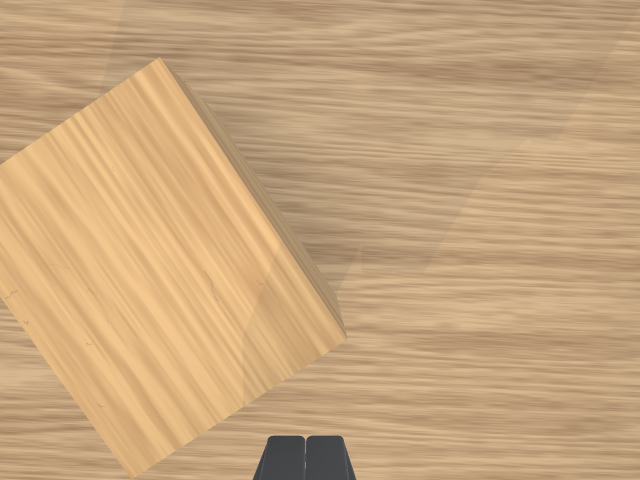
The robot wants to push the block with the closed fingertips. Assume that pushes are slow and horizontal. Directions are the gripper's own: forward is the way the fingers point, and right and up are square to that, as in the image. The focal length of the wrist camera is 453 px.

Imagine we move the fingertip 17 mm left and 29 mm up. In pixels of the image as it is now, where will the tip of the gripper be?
(234, 363)

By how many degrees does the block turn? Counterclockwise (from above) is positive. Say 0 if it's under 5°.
0
